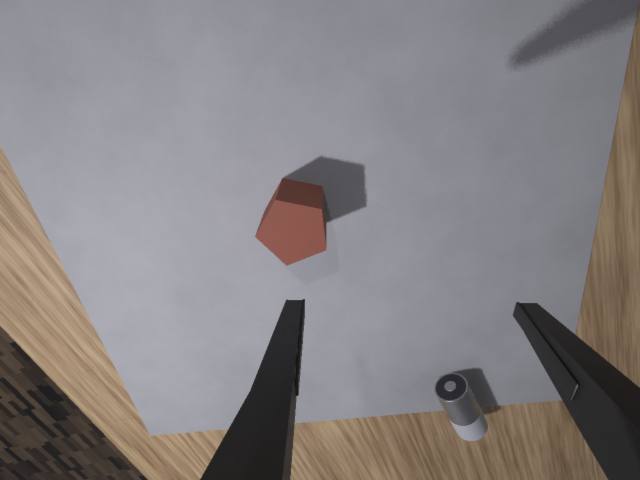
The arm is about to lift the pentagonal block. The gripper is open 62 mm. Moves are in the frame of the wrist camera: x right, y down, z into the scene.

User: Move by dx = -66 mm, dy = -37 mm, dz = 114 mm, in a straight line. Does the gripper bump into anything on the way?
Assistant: Yes.

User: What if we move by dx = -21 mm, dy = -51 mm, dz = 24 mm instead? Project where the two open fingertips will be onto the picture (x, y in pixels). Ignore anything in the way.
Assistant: (248, 152) and (421, 154)

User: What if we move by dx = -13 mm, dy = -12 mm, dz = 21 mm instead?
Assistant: (270, 261) and (446, 263)

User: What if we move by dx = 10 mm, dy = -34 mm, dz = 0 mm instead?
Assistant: (339, 191) and (549, 193)

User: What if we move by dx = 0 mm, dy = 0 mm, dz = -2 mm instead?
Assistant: (304, 307) and (518, 309)

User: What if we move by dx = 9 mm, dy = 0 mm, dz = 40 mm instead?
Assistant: (331, 288) and (487, 290)

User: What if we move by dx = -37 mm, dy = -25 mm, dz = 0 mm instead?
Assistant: (181, 221) and (389, 223)

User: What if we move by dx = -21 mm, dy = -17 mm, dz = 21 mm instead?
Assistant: (248, 246) and (424, 249)
